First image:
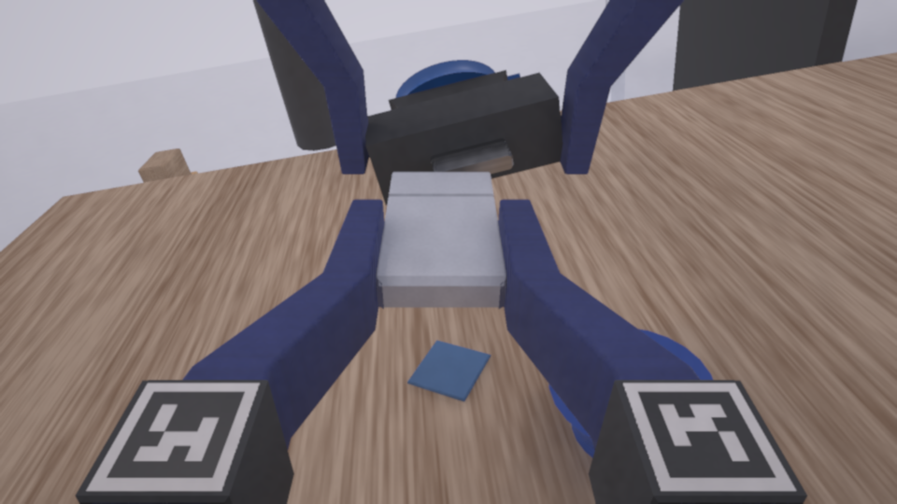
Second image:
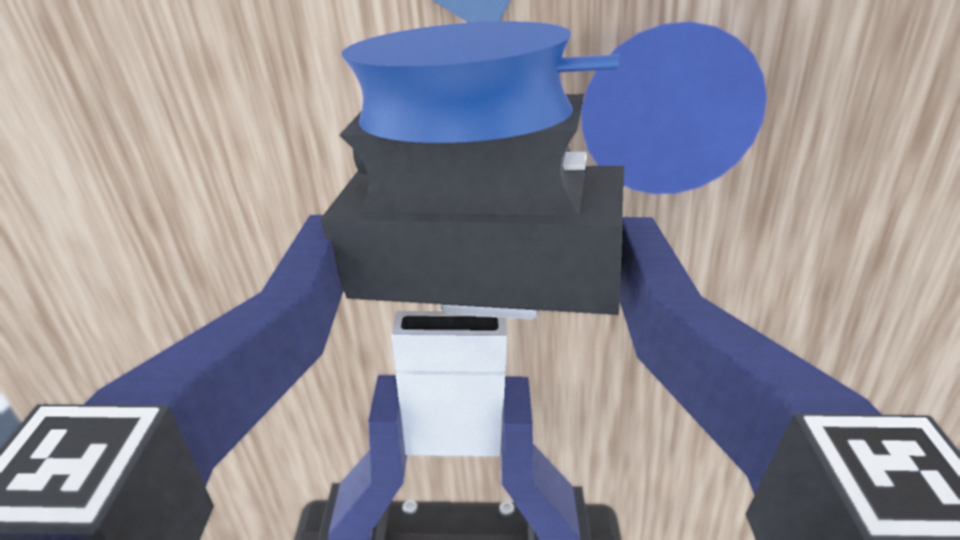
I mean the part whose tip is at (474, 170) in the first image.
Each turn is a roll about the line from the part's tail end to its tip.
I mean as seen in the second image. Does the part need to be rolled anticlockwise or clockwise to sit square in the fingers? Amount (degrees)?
anticlockwise, 12°
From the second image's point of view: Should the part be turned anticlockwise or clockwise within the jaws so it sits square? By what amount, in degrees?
anticlockwise, 12°
